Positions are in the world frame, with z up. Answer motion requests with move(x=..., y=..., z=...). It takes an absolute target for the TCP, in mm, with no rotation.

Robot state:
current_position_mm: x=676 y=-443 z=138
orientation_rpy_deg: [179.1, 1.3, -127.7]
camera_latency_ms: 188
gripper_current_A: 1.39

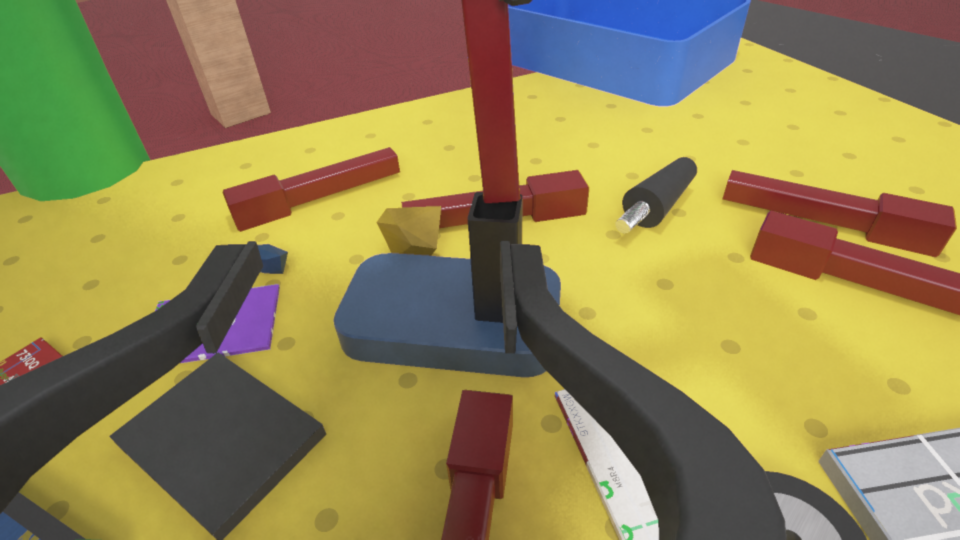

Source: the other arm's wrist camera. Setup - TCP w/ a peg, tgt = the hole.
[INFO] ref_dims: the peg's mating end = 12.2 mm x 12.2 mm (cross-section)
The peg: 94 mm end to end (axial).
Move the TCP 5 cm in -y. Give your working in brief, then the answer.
Now at x=676 y=-443 z=138
Move by x=0 y=-50 z=0
x: 676 + 0 = 676
y: -443 - 50 = -493
z: 138 + 0 = 138
Answer: move(x=676, y=-493, z=138)
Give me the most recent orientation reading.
[179.1, 1.3, -127.7]
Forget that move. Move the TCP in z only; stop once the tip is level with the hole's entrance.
move(x=676, y=-443, z=136)
